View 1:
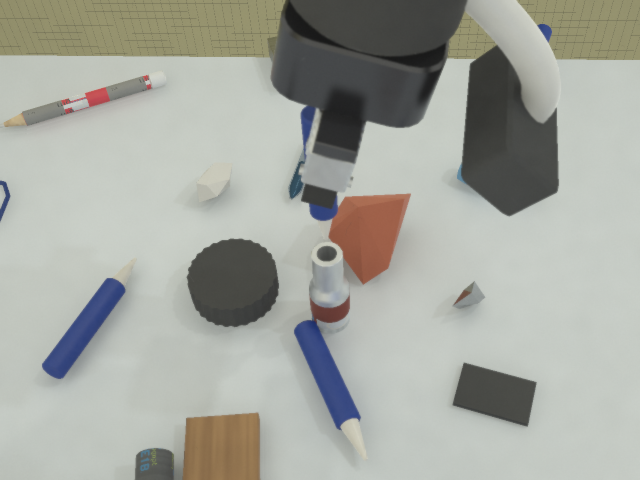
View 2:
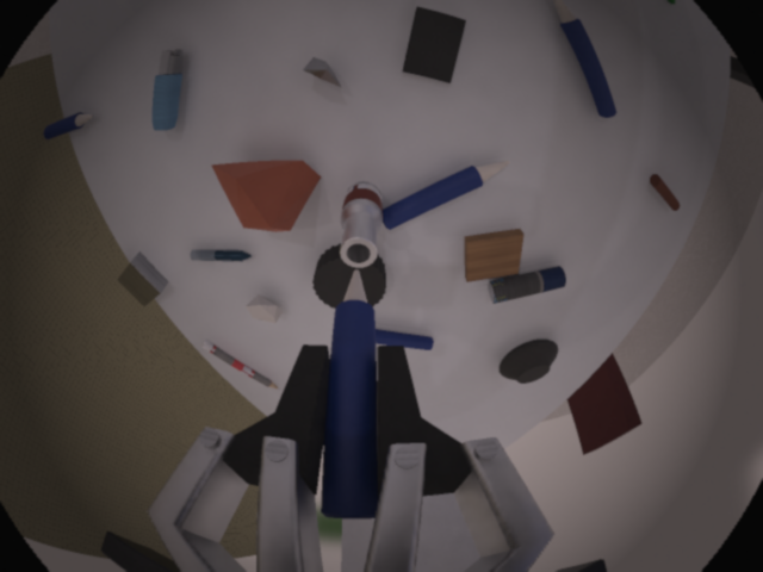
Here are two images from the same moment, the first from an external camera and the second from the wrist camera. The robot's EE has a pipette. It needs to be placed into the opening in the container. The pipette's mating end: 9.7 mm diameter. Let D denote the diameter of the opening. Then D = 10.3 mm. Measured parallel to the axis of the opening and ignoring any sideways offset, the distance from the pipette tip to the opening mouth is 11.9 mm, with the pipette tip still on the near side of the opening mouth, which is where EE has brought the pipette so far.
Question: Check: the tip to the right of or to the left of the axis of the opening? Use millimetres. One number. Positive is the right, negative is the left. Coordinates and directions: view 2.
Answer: 0
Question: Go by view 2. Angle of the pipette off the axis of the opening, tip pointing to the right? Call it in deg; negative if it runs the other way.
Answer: -1
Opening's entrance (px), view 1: [326, 253]
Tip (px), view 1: [325, 238]
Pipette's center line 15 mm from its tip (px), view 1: [324, 218]
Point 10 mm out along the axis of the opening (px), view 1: [325, 241]
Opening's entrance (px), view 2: [358, 253]
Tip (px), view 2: [356, 271]
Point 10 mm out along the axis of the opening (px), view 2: [357, 268]
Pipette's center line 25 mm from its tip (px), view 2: [354, 321]
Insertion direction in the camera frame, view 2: [0.00, -0.69, 0.72]
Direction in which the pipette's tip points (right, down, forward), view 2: [-0.02, -0.69, 0.72]
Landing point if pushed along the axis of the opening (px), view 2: [358, 253]
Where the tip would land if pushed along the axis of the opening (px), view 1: [326, 253]
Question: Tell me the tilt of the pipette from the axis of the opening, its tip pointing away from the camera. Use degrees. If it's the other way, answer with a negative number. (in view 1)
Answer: 1
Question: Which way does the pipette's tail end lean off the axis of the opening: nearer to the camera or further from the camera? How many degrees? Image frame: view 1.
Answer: 1° nearer
